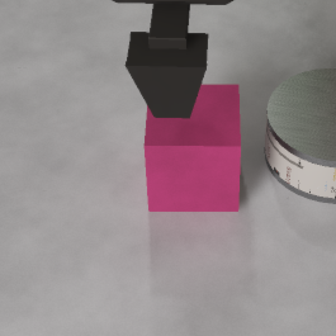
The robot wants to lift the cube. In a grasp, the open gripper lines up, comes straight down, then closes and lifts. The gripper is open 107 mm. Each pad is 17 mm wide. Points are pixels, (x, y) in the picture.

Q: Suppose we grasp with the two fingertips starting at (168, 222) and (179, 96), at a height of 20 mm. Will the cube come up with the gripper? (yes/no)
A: yes
